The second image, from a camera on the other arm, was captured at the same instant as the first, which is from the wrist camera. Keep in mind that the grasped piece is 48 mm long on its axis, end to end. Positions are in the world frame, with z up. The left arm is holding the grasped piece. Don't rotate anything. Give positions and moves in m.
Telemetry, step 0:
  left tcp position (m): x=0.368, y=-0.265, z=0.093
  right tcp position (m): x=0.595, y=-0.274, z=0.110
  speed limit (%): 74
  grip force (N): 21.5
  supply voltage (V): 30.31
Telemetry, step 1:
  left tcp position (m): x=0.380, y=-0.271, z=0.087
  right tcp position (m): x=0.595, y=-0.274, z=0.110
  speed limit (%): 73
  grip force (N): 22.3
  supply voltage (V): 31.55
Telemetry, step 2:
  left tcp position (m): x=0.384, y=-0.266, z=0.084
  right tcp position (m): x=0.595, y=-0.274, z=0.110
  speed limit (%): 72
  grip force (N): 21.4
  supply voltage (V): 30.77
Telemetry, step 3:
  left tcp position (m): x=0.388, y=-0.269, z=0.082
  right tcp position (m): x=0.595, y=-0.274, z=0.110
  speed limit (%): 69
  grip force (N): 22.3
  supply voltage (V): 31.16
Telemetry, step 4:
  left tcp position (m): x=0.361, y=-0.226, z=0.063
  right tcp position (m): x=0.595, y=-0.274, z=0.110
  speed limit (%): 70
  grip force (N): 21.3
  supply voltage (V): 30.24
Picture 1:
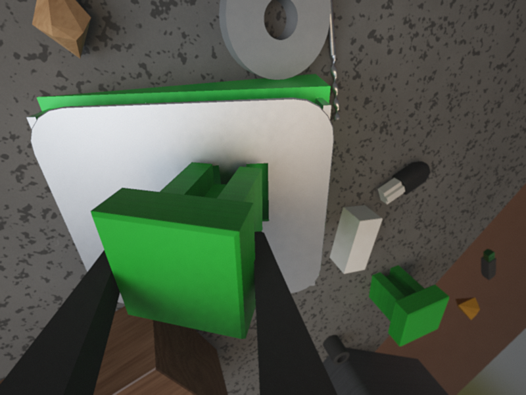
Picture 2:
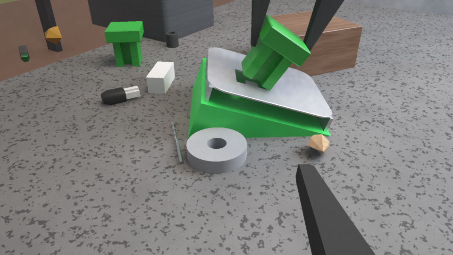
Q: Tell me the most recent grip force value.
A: 21.3 N
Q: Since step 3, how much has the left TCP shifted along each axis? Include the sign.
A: x=-0.027, y=0.043, z=-0.019
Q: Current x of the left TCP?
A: 0.361
